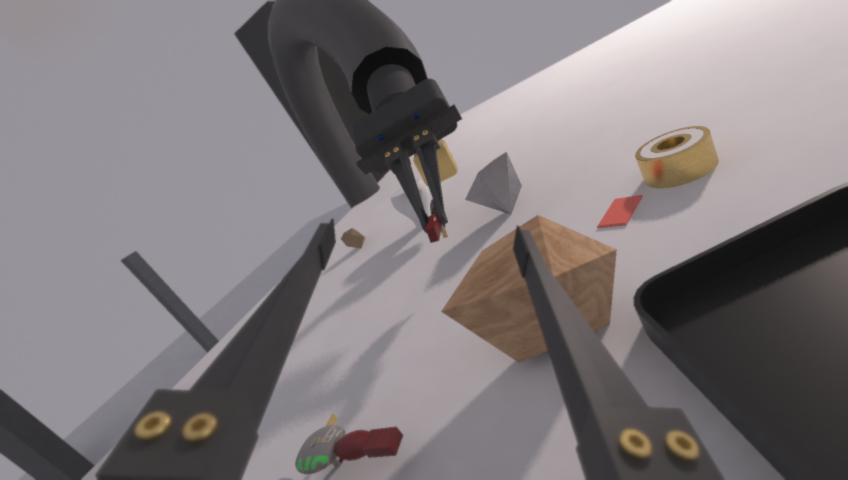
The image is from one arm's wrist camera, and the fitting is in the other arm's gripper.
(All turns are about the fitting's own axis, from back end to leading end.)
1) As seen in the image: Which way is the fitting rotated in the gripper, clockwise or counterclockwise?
clockwise
